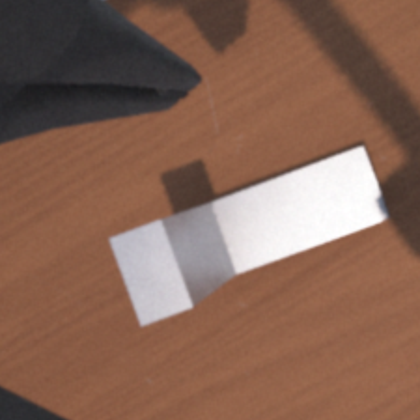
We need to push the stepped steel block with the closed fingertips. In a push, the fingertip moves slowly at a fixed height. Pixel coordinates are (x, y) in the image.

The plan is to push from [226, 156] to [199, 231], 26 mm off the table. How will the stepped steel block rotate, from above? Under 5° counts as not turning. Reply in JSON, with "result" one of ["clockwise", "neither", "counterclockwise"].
{"result": "counterclockwise"}
